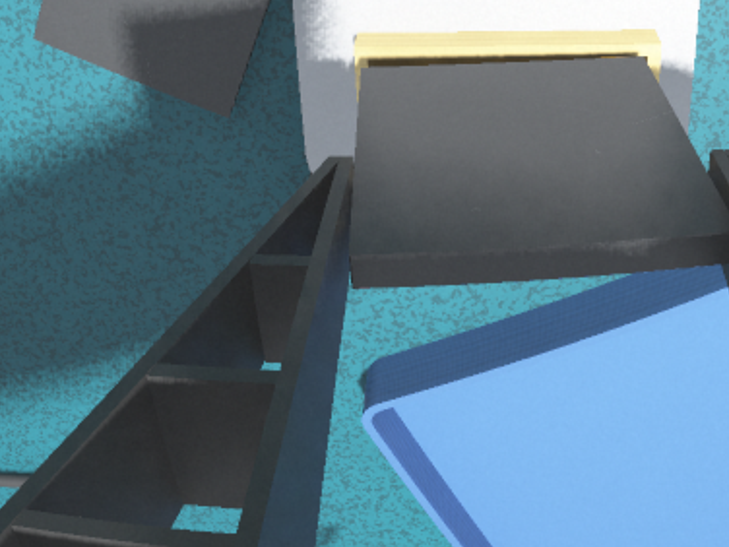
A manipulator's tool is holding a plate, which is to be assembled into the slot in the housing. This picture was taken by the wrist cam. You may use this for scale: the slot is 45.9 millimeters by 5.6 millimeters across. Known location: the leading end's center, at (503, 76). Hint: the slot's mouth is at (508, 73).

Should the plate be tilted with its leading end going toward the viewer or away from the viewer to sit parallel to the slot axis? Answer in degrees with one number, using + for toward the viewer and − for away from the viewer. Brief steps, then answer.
If it were straight, the plate would be seen about 26° from end-on
It's seen about 26° from end-on
Its tail end leans 26 - 26 = 0°
So: 0
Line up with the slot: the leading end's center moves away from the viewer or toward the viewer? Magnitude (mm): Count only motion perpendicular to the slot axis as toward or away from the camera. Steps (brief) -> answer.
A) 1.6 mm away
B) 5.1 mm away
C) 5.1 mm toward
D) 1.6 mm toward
Leading end at (503, 76), slot at (508, 73)
Gap along the axis ≈ 4.1 mm
Pushed straight in, it lands at (503, 65)
Its miss has a component of 8.7 px toward the viewer
Scale that way ≈ 5.53 px/mm
Offset = 8.7 / 5.53 = 1.6 mm
So: A
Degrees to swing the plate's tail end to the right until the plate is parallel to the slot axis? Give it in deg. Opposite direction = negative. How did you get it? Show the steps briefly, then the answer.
Leading end at (503, 76)
50 mm back along its center line: (548, 262)
If it were straight, that would be at (518, 262)
The difference has a component of 29.9 px to the right
At about 8.73 px/mm, that's 29.9 / 8.73 = 3.4 mm
Its tail end leans asin(3.4 / 50) = 4° that way, so its leading end points to the left
So: -4
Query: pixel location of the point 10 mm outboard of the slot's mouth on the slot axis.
(510, 101)
